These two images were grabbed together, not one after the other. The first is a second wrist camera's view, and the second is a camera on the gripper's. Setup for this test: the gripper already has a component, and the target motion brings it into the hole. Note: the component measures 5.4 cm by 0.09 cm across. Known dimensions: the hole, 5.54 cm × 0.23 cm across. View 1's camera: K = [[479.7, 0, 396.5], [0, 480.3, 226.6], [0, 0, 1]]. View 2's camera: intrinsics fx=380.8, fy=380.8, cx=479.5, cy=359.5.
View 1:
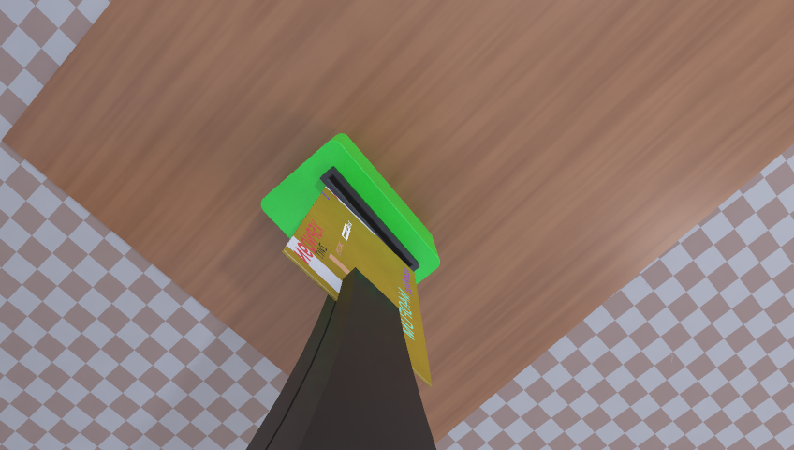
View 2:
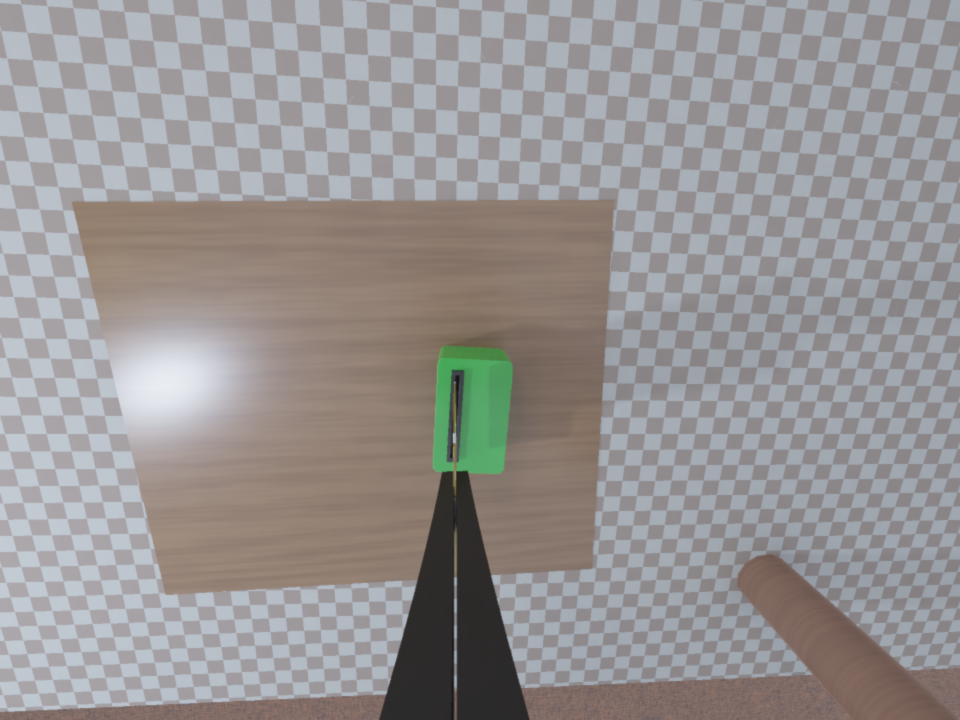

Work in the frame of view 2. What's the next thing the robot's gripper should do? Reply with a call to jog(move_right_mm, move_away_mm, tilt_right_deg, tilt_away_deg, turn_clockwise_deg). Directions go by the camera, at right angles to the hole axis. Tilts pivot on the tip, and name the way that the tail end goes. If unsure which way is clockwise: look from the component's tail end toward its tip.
jog(0.0, 0.3, 0, 0, 4)
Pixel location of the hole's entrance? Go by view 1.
(371, 223)
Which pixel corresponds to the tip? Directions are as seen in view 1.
(370, 231)
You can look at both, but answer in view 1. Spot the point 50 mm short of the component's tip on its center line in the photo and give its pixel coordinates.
(365, 272)
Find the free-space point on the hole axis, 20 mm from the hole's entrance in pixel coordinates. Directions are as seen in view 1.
(369, 236)
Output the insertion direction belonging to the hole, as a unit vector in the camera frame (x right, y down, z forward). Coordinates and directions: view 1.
[-0.02, -0.27, 0.96]
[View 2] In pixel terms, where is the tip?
(455, 425)
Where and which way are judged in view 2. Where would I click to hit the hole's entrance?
(455, 418)
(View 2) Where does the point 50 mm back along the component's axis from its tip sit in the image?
(455, 466)
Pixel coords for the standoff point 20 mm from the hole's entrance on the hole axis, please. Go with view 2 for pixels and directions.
(455, 431)
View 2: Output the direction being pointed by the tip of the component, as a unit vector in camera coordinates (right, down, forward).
[-0.06, -0.22, 0.97]
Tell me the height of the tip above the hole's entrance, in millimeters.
11.7 mm
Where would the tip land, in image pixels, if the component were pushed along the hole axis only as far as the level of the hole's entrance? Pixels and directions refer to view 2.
(455, 417)
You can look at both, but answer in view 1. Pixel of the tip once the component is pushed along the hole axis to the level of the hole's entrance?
(371, 224)
